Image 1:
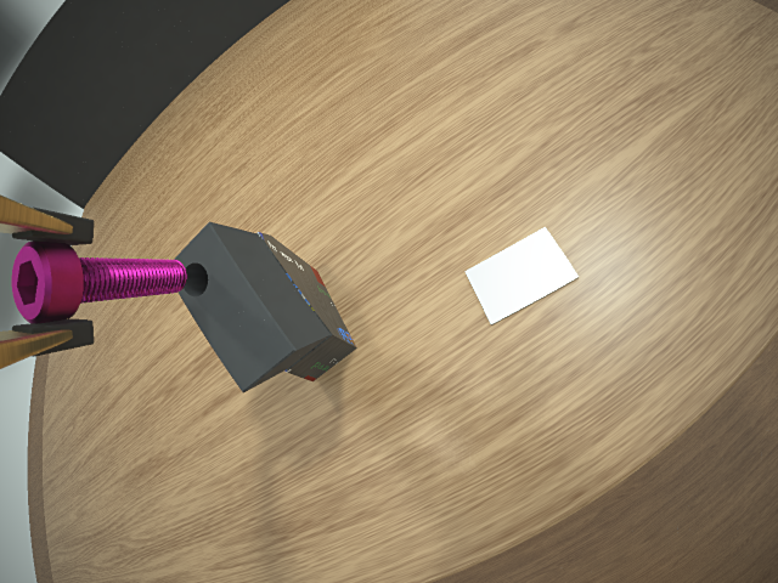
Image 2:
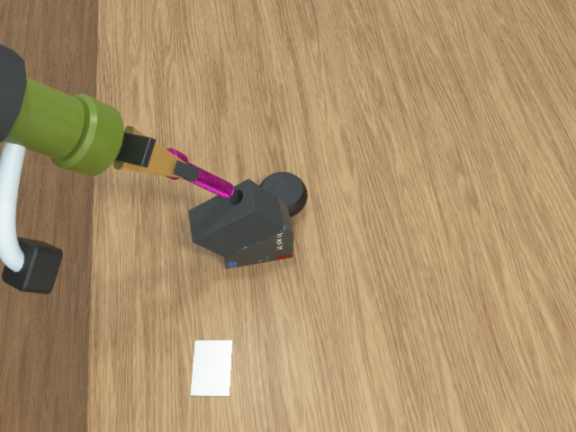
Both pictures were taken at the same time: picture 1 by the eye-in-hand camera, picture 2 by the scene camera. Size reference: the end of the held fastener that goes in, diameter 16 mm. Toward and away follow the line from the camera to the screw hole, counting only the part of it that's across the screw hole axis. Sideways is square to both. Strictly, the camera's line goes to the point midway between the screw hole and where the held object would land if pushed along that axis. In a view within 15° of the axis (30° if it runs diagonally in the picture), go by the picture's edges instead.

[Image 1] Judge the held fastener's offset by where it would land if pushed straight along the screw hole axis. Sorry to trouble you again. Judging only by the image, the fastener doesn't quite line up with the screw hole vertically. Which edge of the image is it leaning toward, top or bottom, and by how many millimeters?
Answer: Top, 1.5 mm

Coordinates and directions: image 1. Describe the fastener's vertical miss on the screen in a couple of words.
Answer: Too far up

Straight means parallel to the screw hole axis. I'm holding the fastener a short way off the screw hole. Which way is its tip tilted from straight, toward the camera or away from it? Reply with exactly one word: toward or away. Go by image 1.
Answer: away

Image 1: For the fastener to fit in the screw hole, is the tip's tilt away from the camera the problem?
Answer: Yes

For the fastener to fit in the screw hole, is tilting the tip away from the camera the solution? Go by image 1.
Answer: No

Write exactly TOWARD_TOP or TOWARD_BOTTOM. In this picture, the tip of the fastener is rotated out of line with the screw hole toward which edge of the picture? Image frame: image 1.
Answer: TOWARD_TOP

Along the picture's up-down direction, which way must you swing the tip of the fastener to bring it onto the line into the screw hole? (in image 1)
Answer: Downward
